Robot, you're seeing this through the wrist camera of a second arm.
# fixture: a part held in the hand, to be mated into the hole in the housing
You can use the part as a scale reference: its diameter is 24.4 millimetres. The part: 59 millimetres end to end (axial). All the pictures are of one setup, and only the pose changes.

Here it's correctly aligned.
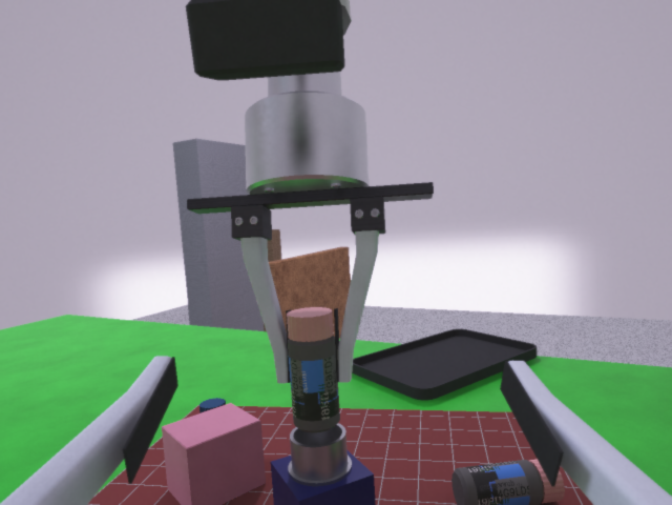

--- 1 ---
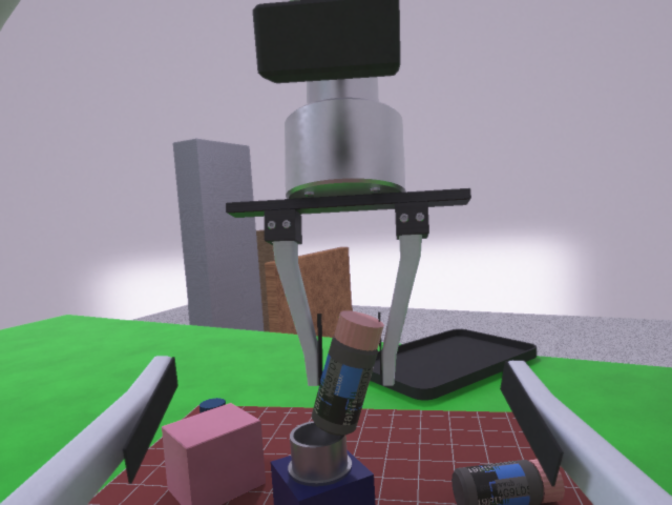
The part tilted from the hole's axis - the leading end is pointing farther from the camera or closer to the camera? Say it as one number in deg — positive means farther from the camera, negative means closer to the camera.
4.2

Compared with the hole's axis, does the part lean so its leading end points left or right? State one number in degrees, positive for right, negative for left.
-18.0

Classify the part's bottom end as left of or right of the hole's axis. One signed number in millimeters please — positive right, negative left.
8.2

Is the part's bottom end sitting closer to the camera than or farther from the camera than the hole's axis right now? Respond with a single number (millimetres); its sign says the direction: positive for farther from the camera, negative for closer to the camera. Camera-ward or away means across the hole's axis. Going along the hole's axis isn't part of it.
1.4
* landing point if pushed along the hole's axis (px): (333, 430)
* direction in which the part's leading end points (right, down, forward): [-0.25, 0.96, 0.14]
